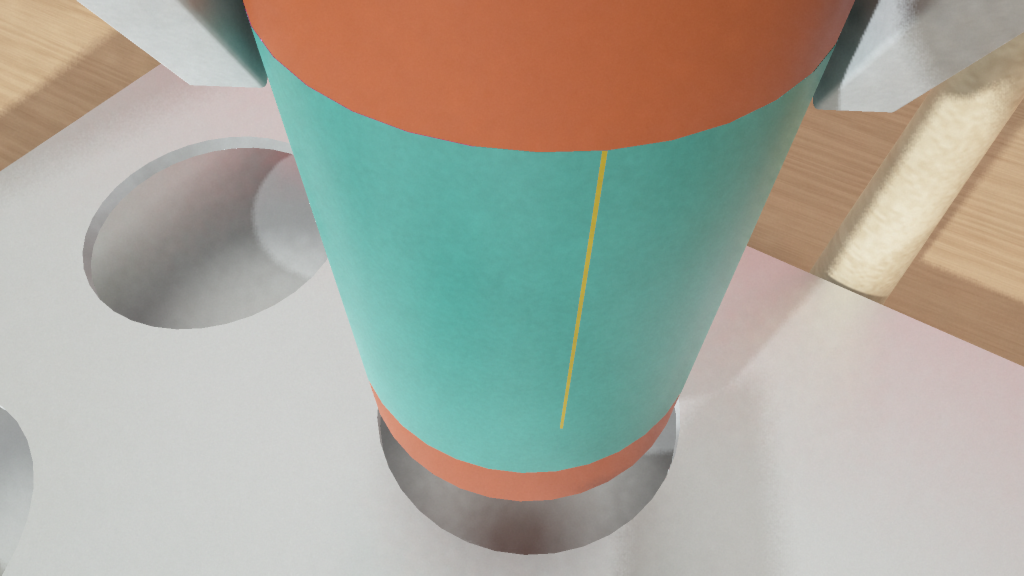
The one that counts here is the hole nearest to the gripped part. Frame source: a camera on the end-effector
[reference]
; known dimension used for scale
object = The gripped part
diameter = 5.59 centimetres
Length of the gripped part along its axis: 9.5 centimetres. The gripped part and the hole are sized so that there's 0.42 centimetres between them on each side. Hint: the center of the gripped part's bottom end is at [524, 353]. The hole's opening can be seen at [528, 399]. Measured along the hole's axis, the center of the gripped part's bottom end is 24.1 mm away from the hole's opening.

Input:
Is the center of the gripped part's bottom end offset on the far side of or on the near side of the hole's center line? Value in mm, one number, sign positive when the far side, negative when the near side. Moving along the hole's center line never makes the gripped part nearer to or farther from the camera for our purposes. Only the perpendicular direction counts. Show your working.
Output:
Leading end at [524, 353], hole at [528, 399]
Gap along the axis ≈ 24.1 mm
Pushed straight in, it lands at [522, 411]
Its miss has a component of 12.9 px to the near side
Scale that way ≈ 4.28 px/mm
Offset = 12.9 / 4.28 = 3.0 mm
Answer: -3.0
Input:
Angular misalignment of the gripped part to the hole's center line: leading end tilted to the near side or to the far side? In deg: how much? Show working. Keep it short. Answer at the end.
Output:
If it were straight, the gripped part would be seen about 30° from end-on
It's seen about 30° from end-on
Its top leans 30 - 30 = 0°
Answer: 0°
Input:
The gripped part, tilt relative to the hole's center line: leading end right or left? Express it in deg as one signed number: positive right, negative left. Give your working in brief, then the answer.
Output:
Leading end at [524, 353]
50 mm back along its center line: [534, 150]
If it were straight, that would be at [532, 150]
The difference has a component of 1.5 px right
At about 8.01 px/mm, that's 1.5 / 8.01 = 0.2 mm
Its top leans asin(0.2 / 50) = 0° that way
Answer: 0
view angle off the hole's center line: 27°
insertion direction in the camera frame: [-0.01, 0.58, 0.81]
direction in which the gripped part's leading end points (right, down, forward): [-0.01, 0.58, 0.81]
